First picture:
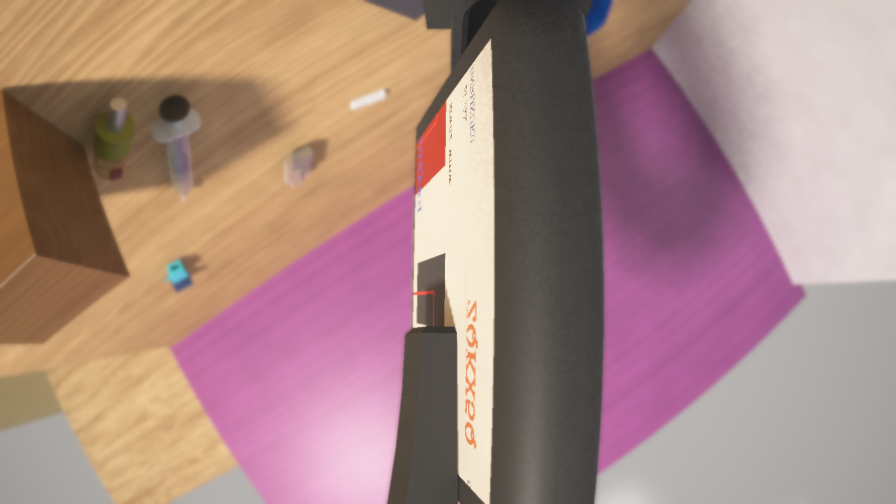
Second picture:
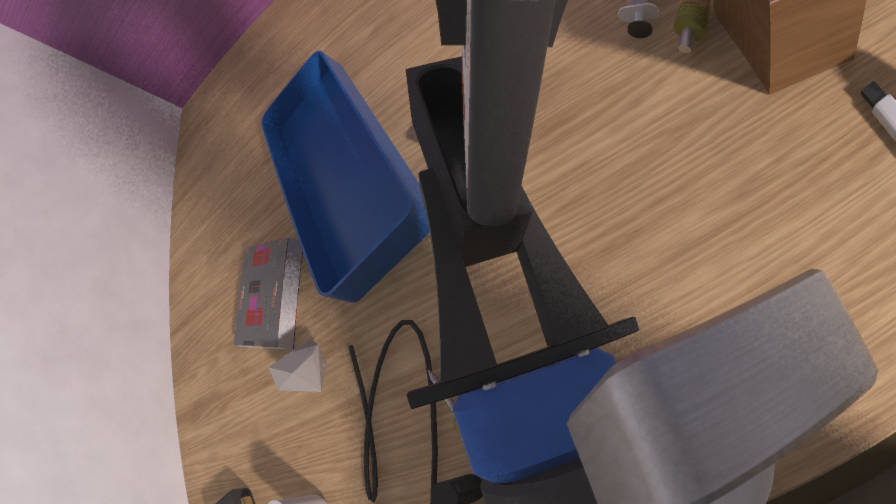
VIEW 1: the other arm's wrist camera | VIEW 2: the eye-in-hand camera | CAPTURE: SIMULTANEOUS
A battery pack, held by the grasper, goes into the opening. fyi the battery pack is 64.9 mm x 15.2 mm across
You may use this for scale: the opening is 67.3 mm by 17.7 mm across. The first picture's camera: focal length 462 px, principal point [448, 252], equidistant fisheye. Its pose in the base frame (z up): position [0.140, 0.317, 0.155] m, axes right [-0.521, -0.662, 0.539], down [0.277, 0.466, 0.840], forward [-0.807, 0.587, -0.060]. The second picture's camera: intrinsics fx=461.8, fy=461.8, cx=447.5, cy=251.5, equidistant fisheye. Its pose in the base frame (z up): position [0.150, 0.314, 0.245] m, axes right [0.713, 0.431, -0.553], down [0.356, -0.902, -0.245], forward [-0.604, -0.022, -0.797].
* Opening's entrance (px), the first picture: [503, 95]
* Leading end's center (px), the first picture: [480, 85]
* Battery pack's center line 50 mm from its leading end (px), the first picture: [481, 334]
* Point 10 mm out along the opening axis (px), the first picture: [505, 135]
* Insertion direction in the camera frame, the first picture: [0.00, -0.98, 0.19]
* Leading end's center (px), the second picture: [486, 142]
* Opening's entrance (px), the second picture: [463, 131]
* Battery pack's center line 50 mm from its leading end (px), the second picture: [495, 21]
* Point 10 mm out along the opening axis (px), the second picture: [463, 114]
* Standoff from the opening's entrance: 3 mm
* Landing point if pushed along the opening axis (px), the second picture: [486, 146]
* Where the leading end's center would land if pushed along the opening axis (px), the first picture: [480, 75]
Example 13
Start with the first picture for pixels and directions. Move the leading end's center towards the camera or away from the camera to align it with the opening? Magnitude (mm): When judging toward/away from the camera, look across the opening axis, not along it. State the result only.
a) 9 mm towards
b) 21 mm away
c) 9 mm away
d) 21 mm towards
c
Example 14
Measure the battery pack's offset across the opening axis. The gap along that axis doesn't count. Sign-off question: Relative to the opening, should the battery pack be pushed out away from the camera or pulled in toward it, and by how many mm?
Out away from the camera, 9 mm
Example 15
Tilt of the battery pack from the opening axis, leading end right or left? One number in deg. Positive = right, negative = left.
1.2
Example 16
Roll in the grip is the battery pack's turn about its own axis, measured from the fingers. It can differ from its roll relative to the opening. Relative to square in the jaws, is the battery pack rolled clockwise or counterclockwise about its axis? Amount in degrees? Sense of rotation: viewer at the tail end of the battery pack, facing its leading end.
0.0°
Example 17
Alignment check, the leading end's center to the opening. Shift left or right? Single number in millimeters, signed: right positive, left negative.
5
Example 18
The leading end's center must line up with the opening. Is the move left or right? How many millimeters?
Right, 5 mm
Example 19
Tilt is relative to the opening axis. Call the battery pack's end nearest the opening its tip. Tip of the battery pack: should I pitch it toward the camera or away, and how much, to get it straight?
Away, 4.3°
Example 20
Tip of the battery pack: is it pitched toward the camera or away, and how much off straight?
Toward, 4.3°
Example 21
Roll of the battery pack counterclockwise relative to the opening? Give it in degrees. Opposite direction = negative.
-16.5
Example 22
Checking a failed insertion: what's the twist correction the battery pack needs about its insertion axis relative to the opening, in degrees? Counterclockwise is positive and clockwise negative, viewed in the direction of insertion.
16.5°
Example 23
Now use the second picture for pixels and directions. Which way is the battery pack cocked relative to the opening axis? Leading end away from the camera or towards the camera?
Towards
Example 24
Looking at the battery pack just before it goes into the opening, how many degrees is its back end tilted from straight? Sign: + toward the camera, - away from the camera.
-4.3°
